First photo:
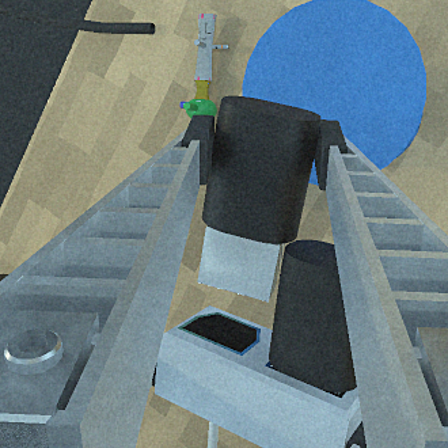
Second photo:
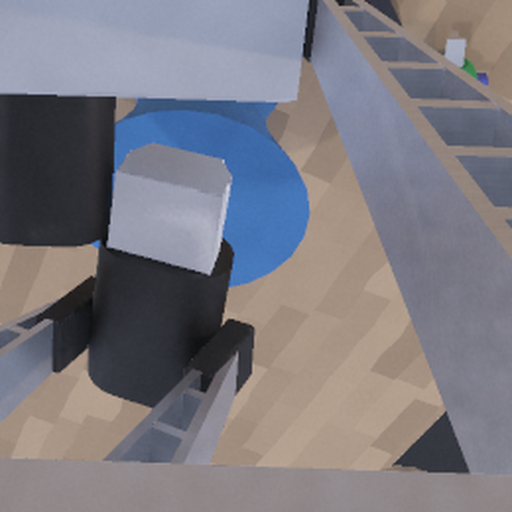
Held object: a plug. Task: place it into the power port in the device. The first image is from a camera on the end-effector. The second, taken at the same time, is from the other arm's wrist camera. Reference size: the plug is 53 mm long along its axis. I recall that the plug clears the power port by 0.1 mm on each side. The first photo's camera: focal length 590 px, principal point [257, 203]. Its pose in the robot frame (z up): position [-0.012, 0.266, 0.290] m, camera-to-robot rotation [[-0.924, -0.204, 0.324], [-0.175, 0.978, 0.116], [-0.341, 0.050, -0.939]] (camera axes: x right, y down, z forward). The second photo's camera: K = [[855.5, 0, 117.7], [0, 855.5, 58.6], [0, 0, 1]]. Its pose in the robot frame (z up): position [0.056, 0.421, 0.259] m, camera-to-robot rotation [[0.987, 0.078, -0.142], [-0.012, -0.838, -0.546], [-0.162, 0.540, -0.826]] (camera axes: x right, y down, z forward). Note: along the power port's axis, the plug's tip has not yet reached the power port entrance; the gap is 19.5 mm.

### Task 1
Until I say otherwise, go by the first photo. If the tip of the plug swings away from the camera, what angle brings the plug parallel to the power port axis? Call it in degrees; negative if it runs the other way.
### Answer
-3

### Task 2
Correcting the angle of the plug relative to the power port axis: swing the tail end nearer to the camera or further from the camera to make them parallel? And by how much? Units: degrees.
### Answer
3 degrees further

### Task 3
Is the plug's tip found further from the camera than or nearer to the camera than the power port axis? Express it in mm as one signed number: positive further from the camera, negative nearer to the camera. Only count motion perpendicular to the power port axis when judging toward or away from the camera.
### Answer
-4.7

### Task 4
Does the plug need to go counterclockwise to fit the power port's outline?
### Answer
No

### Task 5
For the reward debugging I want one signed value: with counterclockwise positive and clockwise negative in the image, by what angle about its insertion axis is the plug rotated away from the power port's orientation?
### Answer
17°

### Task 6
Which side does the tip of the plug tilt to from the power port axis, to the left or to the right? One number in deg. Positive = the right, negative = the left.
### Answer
-3

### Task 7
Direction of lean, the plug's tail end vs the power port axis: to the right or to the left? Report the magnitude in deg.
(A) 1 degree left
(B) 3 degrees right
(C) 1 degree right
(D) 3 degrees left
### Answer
B
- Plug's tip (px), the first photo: [239, 281]
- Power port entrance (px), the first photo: [224, 330]
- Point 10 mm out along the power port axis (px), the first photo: [227, 302]
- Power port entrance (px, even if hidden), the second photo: [208, 71]
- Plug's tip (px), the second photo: [178, 166]
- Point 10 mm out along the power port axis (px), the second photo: [204, 118]
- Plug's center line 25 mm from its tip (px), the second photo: [163, 270]
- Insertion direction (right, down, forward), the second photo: [0.03, -0.92, -0.38]
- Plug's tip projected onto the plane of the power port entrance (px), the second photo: [184, 76]
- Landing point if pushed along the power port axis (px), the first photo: [232, 339]
